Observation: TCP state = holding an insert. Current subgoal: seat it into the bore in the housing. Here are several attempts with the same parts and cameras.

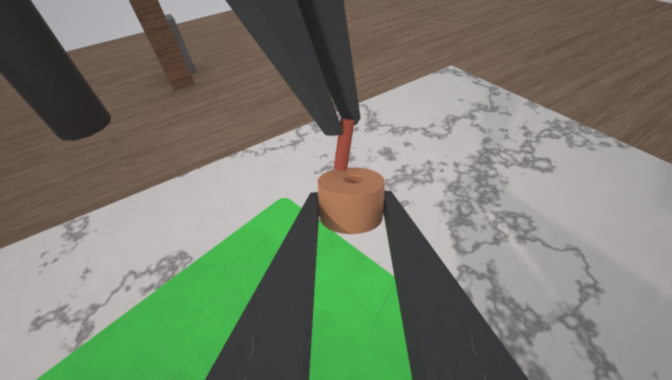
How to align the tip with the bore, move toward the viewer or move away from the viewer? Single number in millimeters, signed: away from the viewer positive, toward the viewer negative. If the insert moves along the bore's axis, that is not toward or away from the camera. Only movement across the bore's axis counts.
-6.0

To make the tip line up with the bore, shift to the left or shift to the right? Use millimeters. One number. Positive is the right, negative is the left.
6.2

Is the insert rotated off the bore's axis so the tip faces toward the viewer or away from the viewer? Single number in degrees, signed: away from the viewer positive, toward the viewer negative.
-9

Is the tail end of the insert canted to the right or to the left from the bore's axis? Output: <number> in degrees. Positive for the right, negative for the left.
9
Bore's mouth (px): (353, 178)
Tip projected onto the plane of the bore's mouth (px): (340, 174)
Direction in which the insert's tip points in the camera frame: [-0.14, 0.94, 0.31]
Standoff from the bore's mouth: 2.8 mm

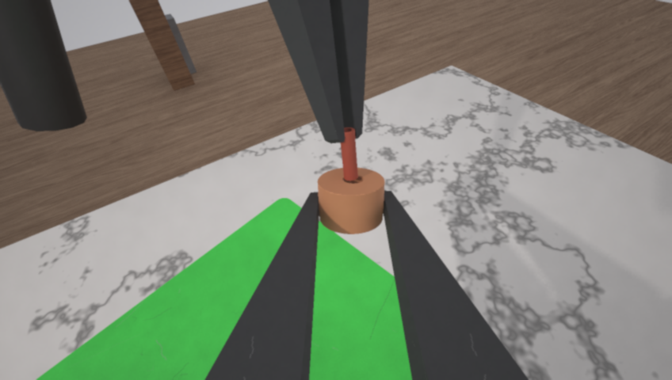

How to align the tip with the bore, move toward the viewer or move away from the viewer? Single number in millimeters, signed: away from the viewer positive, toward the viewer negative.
-0.9

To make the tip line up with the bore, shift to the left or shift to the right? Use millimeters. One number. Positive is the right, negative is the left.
1.1

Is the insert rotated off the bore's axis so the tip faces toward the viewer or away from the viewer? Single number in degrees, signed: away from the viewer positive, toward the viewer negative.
6

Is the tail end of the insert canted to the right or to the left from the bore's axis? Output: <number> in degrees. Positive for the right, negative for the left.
-4
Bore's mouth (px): (353, 178)
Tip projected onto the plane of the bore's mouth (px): (351, 178)
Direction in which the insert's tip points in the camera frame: [0.10, 0.84, 0.53]
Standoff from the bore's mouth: 0.6 mm

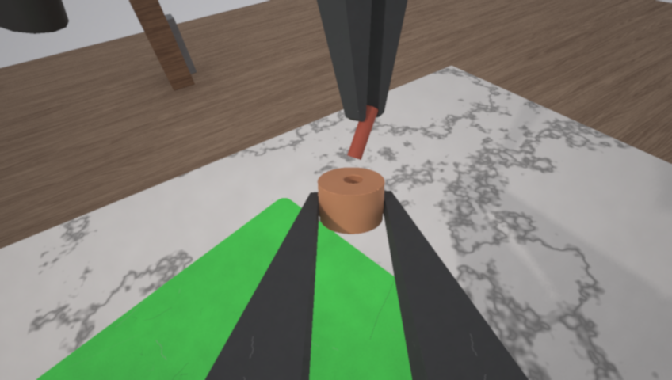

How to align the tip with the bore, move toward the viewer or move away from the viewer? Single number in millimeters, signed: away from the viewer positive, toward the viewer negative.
0.3

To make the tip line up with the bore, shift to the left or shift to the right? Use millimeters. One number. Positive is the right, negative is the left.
-0.4

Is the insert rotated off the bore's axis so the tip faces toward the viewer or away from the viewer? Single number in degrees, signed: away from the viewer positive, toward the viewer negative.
-22

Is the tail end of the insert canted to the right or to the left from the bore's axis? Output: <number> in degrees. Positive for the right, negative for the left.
19
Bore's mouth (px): (353, 178)
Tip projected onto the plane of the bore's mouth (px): (354, 179)
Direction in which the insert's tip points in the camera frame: [-0.32, 0.94, 0.09]
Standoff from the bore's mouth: 10.9 mm

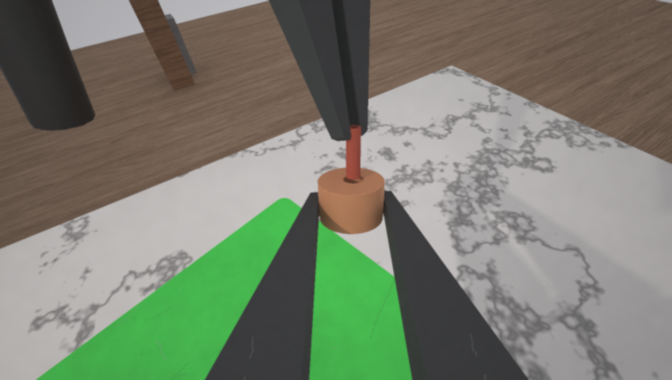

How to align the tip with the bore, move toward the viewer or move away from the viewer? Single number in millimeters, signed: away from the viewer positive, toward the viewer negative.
0.0

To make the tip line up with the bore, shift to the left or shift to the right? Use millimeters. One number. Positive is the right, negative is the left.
0.0

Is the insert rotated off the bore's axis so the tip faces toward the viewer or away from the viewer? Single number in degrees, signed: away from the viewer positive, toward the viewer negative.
0

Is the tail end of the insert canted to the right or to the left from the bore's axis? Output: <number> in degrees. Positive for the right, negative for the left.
0
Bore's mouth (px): (353, 178)
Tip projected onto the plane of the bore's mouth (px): (353, 178)
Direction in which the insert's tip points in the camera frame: [0.03, 0.89, 0.45]
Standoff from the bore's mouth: 1.3 mm
